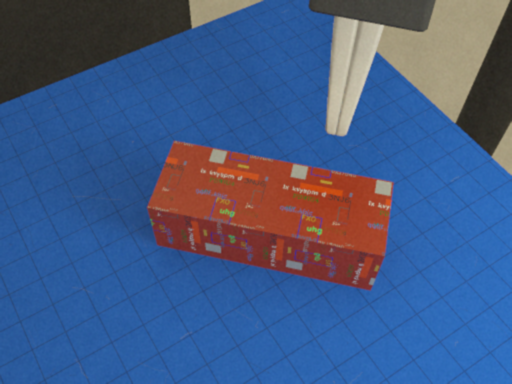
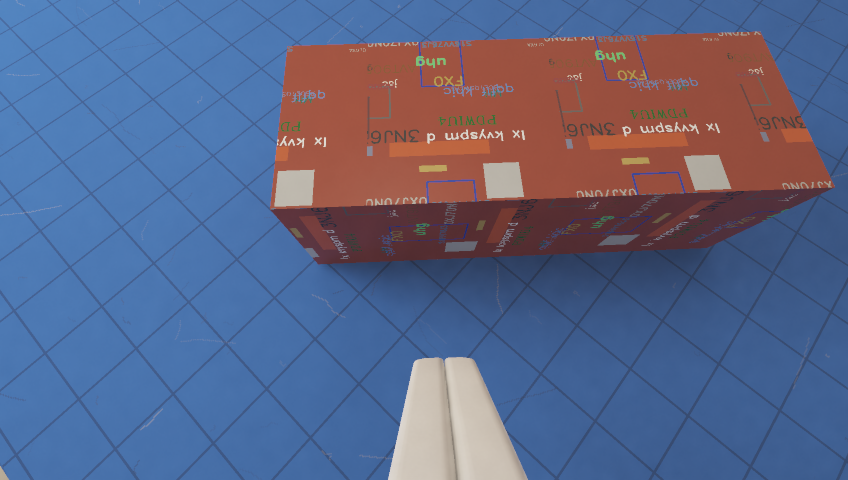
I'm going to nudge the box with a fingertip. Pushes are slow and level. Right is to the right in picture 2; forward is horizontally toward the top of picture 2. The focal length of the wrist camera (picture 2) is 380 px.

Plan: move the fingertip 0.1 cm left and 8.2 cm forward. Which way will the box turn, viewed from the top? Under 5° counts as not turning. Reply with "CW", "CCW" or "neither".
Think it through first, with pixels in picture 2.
The push goes from (443, 371) to (435, 100).
In picture 2, it goes mostly up.
The center of mass is at (520, 157). Projected to the push's height, it's at (530, 134).
The push's line passes left of the center of mass.
Pushing up, left of the center of mass, turns it clockwise.
Answer: CW

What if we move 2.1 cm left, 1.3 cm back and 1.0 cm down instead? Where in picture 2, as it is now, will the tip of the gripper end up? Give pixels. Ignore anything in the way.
(358, 425)
